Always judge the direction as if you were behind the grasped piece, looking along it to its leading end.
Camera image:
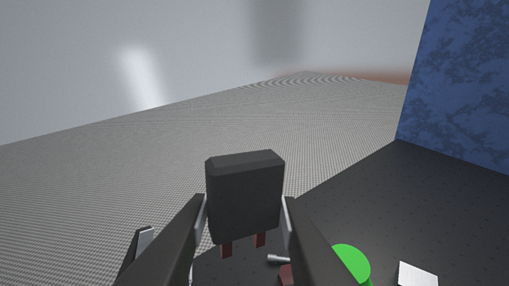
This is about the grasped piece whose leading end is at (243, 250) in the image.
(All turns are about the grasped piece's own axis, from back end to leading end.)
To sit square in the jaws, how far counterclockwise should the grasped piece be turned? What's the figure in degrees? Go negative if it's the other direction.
-22
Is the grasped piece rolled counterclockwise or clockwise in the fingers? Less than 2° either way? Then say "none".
Counterclockwise
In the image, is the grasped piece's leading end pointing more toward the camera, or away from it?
Away
